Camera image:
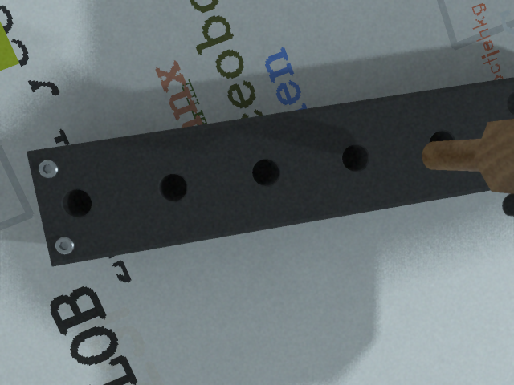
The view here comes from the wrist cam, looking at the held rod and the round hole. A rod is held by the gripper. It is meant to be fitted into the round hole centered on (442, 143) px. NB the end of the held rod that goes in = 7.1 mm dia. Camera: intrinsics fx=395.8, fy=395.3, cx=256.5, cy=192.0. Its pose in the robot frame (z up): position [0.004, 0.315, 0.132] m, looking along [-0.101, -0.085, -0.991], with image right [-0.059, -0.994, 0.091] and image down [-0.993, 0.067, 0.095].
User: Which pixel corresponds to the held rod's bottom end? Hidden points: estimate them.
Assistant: [431, 155]
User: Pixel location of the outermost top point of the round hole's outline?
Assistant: [442, 130]
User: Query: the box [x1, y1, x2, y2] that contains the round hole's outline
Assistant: [429, 130, 454, 156]
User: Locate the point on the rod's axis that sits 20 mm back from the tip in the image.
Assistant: [498, 154]
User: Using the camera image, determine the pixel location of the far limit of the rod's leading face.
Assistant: [439, 155]
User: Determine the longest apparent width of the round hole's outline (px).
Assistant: 26 px
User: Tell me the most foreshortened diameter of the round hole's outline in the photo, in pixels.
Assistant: 24 px
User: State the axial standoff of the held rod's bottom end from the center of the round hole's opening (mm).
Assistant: 10.6 mm
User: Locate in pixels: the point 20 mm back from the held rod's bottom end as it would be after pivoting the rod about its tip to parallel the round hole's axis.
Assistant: [482, 155]
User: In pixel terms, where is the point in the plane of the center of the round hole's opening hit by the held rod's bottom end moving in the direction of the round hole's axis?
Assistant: [411, 155]
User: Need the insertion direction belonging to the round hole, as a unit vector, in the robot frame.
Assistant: [0.00, 0.00, -1.00]
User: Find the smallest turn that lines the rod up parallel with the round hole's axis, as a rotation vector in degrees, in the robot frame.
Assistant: [-11, 0, 0]
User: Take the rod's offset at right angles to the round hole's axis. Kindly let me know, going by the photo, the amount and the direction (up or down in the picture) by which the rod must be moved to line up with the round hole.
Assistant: Up, 3.1 mm
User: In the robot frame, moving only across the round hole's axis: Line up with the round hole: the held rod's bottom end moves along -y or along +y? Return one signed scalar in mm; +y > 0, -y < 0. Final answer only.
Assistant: -9.0
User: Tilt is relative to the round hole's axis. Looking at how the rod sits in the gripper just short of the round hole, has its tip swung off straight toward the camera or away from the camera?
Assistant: Its tip has swung 11° toward the camera.
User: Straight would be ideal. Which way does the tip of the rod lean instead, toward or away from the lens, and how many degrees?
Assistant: Toward the lens, 11°
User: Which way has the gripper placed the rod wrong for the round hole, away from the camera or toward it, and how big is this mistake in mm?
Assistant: Toward the camera, 8.9 mm.
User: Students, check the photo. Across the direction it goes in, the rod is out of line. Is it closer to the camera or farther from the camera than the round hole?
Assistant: Closer
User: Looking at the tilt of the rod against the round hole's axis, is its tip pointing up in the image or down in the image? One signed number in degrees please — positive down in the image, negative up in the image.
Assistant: 0
